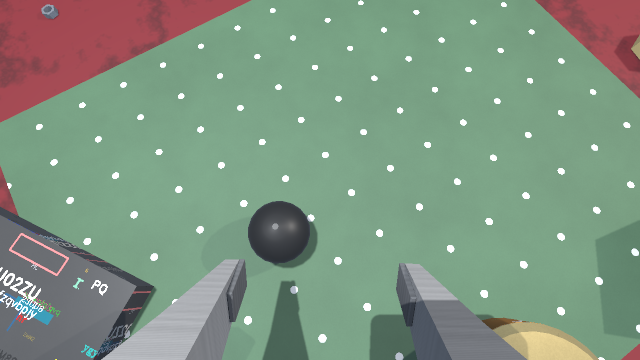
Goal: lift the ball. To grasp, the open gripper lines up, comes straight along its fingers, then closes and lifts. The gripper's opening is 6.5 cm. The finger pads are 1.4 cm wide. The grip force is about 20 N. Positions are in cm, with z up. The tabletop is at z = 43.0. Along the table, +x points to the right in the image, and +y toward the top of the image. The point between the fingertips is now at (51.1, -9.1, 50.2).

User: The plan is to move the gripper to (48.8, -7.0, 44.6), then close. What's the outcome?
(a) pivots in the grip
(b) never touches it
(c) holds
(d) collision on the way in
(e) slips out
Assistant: c
